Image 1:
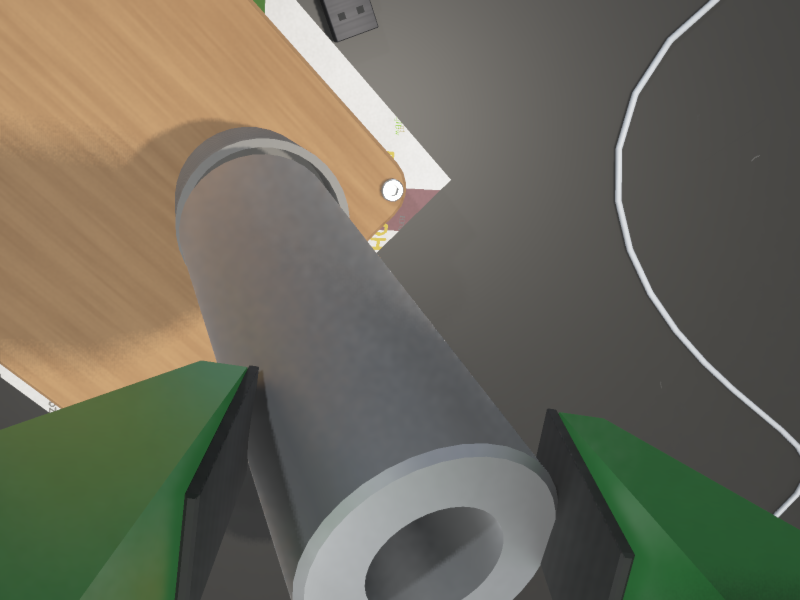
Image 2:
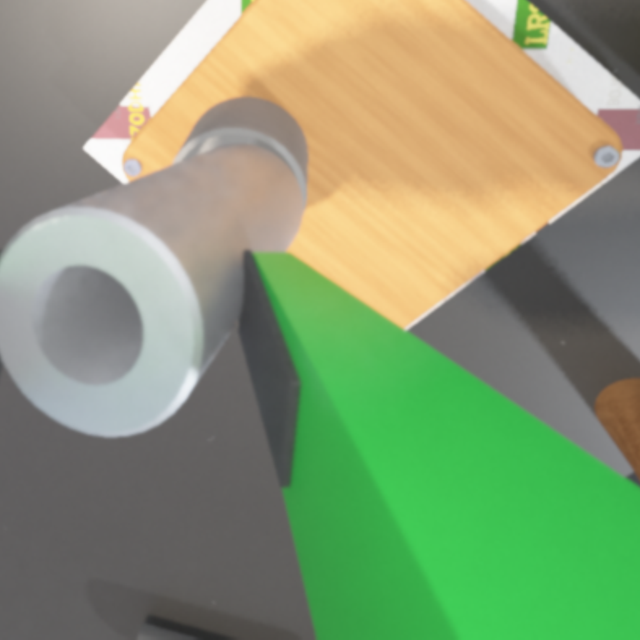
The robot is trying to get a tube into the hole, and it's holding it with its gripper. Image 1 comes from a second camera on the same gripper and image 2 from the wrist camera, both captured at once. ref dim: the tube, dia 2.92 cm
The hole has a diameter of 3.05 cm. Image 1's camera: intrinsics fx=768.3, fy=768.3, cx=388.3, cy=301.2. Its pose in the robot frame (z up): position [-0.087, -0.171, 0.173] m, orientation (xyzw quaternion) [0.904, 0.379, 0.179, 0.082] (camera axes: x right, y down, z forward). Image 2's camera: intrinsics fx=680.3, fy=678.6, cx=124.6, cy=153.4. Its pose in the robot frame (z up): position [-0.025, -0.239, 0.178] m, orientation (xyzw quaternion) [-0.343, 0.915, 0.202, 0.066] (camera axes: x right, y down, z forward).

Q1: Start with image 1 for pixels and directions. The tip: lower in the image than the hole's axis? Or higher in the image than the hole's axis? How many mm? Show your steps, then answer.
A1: Tip at (259, 229), hole at (265, 226)
Gap along the axis ≈ 5.4 mm
Pushed straight in, it lands at (256, 223)
Its miss has a component of 3.2 px toward the top of the picture
Scale that way ≈ 5.08 px/mm
Offset = 3.2 / 5.08 = 0.6 mm
So: 0.6 mm higher
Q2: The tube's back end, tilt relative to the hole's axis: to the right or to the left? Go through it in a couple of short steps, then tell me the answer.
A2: Tip at (259, 229)
50 mm back along its center line: (338, 379)
If it were straight, that would be at (300, 306)
The difference has a component of 38.0 px to the right
At about 7.55 px/mm, that's 38.0 / 7.55 = 5.0 mm
Its back end leans asin(5.0 / 50) = 6° that way, so its tip points to the left
So: right
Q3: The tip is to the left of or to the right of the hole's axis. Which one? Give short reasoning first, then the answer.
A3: Tip at (259, 229), hole at (265, 226)
Gap along the axis ≈ 5.4 mm
Pushed straight in, it lands at (256, 223)
Its miss has a component of 8.8 px to the left
Scale that way ≈ 5.19 px/mm
Offset = 8.8 / 5.19 = 1.7 mm
So: left
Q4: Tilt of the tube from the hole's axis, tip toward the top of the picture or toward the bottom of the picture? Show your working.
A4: Tip at (259, 229)
50 mm back along its center line: (338, 379)
If it were straight, that would be at (300, 306)
The difference has a component of 80.5 px toward the bottom of the picture
At about 7.16 px/mm, that's 80.5 / 7.16 = 11.2 mm
Its back end leans asin(11.2 / 50) = 13° that way, so its tip points toward the top of the picture
So: up
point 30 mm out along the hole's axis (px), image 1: (286, 263)
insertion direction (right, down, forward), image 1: [-0.26, -0.28, 0.92]
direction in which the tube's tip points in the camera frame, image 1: [-0.35, -0.48, 0.80]
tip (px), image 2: (239, 204)
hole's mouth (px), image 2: (234, 194)
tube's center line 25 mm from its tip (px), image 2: (211, 227)
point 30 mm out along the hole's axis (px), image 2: (218, 250)
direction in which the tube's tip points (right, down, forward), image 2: [0.38, -0.11, 0.92]
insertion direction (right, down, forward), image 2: [0.26, -0.33, 0.91]
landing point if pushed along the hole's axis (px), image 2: (242, 196)
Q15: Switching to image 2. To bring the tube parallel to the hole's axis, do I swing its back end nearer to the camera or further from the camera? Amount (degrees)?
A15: 10° further
